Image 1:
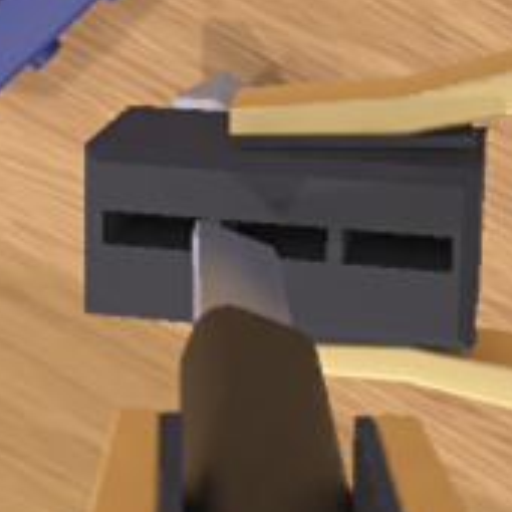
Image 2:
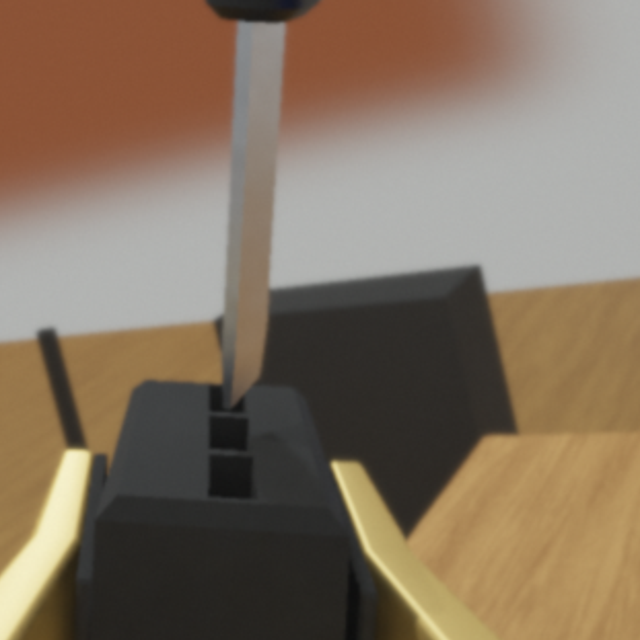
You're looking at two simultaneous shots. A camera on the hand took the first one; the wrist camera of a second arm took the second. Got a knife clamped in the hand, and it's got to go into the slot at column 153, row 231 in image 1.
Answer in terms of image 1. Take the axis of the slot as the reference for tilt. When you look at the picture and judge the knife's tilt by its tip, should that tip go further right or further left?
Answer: The tip should go further right.
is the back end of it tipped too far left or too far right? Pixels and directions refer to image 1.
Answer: right
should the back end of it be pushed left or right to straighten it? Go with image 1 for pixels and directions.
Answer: left
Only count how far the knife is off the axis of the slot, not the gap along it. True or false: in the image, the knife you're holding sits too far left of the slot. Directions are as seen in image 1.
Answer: False
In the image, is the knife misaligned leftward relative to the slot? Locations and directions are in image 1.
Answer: No
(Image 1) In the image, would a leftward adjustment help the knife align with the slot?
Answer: Yes
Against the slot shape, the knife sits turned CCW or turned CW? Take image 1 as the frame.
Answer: CW
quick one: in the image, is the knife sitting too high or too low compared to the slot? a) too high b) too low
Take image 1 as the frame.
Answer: a
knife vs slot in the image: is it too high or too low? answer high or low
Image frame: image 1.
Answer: high
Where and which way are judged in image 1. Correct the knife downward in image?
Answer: Yes
